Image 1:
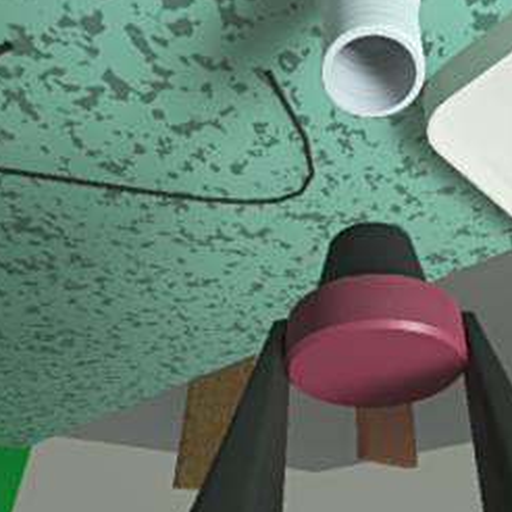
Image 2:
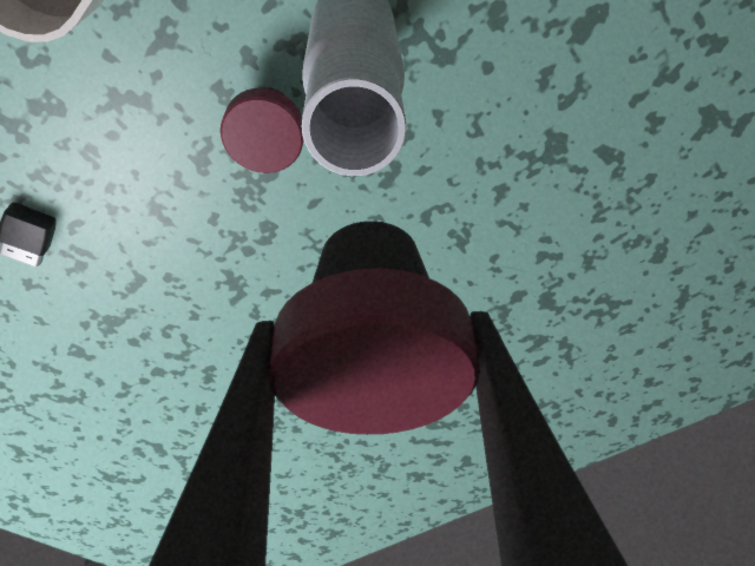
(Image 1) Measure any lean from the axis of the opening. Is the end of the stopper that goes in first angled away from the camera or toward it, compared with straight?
away
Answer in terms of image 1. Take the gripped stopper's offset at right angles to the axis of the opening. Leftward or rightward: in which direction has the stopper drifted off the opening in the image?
Leftward
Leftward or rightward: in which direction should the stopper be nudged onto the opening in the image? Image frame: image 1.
Rightward
